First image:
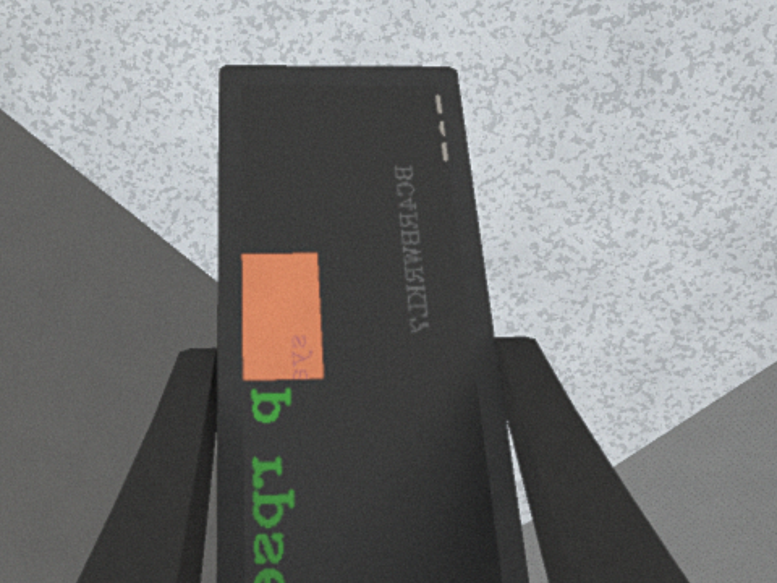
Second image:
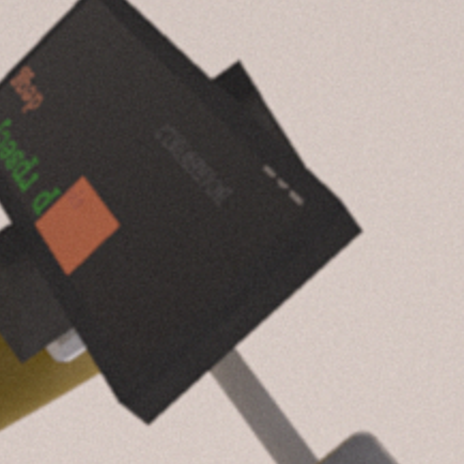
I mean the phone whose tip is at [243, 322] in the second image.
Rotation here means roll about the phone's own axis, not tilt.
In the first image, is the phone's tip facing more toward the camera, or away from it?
away
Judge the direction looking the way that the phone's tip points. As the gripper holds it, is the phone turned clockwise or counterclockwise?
clockwise
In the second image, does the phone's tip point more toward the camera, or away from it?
toward
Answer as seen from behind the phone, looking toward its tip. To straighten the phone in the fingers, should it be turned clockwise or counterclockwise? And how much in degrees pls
counterclockwise, 10 degrees
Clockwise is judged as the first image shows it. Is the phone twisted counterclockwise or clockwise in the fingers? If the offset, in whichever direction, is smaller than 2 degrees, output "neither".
clockwise
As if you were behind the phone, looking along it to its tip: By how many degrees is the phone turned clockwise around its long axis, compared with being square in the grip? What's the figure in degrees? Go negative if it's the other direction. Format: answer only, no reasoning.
+10
